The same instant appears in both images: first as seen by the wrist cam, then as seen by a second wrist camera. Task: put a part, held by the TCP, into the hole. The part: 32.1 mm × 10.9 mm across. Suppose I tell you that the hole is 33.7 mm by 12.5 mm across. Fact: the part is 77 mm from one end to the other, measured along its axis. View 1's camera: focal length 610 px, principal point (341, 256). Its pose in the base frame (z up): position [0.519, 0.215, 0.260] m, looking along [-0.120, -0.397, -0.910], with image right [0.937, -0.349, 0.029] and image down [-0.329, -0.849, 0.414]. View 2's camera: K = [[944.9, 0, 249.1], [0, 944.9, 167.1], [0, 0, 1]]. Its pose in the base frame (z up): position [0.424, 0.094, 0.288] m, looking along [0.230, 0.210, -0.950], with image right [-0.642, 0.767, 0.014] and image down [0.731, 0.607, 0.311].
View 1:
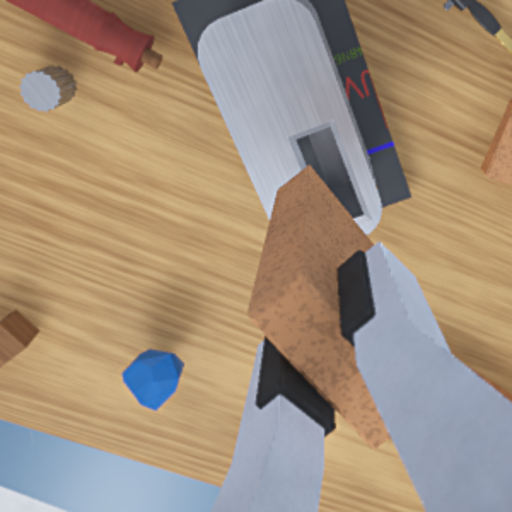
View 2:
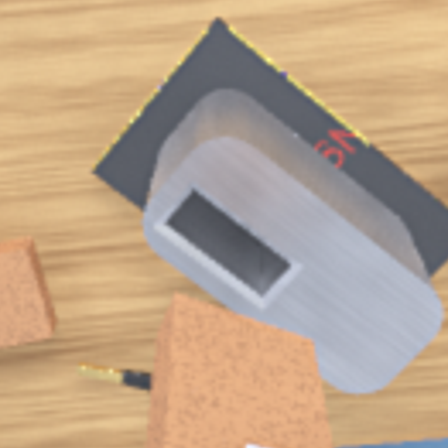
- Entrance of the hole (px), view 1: (331, 180)
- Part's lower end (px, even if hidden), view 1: (330, 221)
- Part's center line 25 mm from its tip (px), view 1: (332, 253)
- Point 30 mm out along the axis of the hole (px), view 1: (332, 210)
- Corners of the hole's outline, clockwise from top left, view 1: (295, 141), (330, 127), (364, 217), (331, 228)
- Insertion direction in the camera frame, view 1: [-0.03, -0.41, 0.91]
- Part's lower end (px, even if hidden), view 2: (235, 334)
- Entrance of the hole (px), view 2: (228, 247)
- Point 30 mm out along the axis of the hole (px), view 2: (227, 297)
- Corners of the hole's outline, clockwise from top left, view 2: (193, 191), (292, 267), (262, 301), (163, 226)
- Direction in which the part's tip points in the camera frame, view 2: [-0.04, -0.37, 0.93]
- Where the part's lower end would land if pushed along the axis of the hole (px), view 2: (235, 252)
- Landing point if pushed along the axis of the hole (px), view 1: (328, 173)

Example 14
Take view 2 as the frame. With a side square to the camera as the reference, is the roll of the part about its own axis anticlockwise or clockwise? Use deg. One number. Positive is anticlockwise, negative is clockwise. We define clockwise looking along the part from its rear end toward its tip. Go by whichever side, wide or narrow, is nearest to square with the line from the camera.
-24.7

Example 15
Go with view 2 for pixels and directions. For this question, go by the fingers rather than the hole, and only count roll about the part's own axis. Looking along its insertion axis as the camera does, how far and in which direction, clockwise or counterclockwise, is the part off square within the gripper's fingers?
It's 5.7° clockwise off square in the fingers.

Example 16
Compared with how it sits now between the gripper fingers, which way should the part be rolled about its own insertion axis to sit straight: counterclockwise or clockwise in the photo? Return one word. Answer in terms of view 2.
counterclockwise

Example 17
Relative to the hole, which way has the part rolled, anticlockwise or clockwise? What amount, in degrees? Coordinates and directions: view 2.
17.3 degrees anticlockwise

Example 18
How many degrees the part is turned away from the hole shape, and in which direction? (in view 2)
17.3° counterclockwise

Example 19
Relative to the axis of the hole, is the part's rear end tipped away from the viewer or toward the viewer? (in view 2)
Away

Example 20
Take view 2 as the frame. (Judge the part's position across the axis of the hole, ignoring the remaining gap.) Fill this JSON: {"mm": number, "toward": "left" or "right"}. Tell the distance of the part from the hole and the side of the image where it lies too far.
{"mm": 1.8, "toward": "right"}
